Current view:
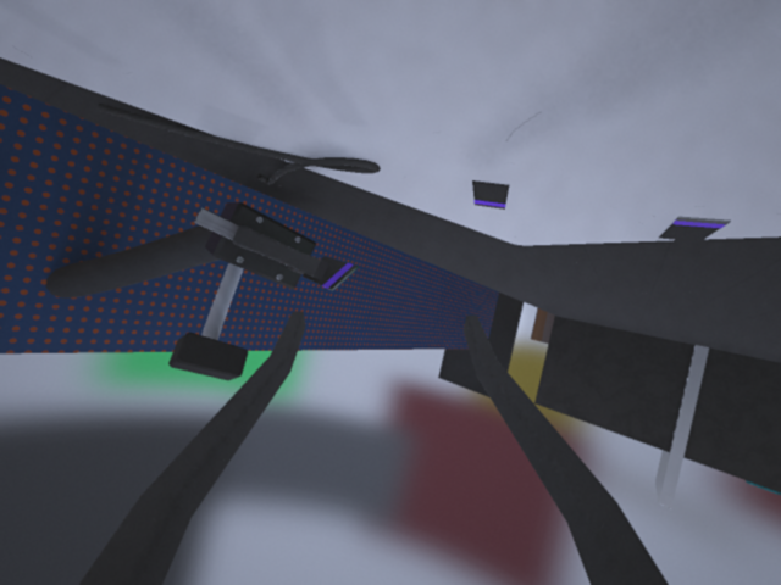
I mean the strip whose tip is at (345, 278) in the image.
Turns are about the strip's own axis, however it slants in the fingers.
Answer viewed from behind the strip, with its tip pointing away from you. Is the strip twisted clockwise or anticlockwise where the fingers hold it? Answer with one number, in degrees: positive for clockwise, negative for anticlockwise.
-25

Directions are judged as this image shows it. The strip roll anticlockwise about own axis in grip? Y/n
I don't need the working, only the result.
No

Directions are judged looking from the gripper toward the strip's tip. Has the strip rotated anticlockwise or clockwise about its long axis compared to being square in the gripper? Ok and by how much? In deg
Anticlockwise, 25 degrees

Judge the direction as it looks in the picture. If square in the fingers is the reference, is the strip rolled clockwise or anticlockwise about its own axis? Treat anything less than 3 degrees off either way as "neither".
Clockwise
